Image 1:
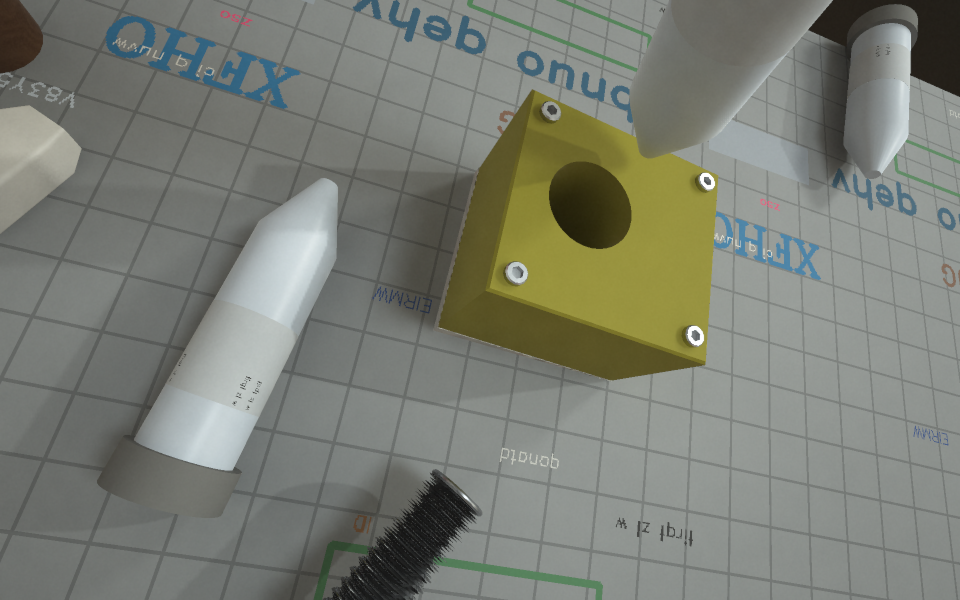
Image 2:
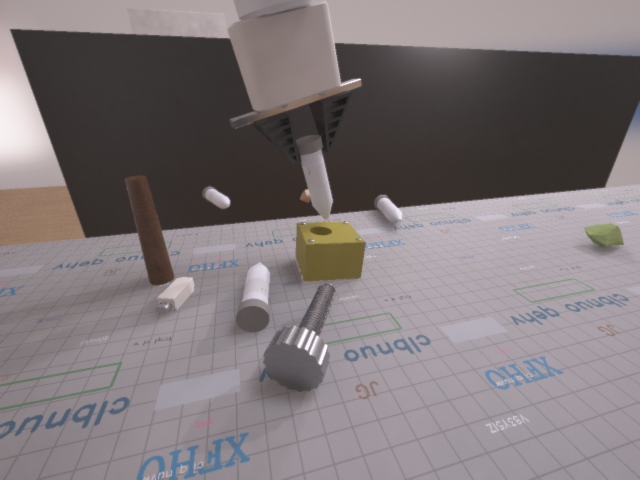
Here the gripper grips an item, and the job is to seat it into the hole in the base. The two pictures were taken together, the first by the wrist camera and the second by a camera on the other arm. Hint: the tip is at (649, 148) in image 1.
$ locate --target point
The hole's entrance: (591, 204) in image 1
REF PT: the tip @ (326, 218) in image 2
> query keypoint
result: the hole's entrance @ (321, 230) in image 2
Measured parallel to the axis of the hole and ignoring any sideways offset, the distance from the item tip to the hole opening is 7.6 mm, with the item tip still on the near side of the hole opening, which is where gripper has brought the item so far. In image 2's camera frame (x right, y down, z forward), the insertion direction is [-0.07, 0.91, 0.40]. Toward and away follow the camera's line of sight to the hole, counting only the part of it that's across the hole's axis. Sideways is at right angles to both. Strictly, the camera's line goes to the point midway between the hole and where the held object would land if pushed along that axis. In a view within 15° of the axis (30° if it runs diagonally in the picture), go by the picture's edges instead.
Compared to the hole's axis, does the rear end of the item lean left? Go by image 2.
Yes
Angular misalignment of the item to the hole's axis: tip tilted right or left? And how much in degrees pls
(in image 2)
16 degrees right
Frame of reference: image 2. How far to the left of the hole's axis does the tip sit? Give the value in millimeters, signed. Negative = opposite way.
-5
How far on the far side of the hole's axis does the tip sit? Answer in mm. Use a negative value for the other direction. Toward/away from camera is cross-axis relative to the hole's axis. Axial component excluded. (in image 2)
17
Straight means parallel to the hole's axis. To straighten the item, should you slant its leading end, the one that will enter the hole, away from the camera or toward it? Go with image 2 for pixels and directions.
toward
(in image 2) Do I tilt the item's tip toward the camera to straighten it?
Yes.
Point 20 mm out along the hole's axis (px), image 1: (644, 162)
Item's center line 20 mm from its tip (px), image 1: (682, 96)
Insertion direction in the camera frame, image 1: [-0.33, 0.25, 0.91]
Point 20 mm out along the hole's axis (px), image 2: (322, 212)
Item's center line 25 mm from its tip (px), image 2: (321, 197)
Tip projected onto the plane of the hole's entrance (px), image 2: (325, 225)
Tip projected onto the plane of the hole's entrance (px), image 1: (630, 164)
